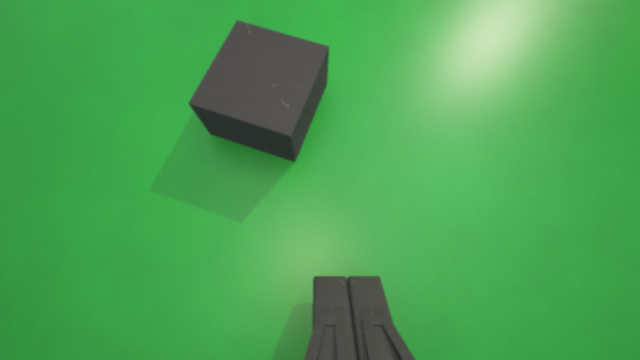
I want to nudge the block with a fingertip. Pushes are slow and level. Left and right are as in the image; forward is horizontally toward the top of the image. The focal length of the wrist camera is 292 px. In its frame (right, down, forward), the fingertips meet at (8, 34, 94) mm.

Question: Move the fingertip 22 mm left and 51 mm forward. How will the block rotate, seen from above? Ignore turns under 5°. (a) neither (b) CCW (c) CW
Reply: a

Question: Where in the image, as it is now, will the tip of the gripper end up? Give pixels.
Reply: (284, 141)
